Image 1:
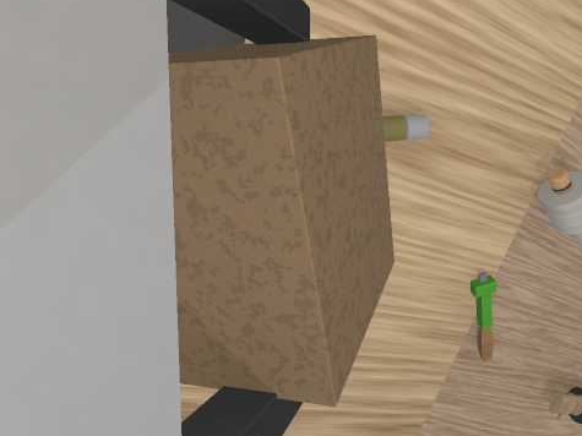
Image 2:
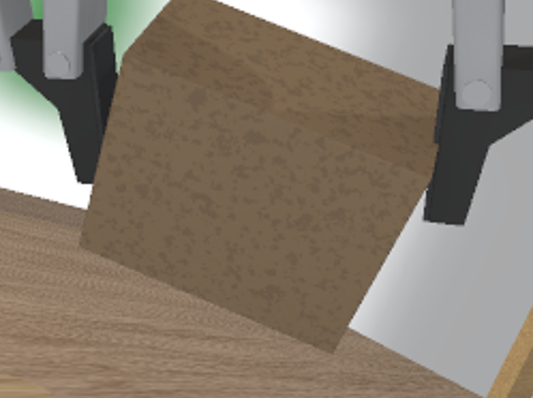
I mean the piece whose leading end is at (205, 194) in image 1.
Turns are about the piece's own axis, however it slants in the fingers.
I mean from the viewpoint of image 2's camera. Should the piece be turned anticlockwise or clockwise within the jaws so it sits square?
Anticlockwise
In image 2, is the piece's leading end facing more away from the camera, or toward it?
Toward
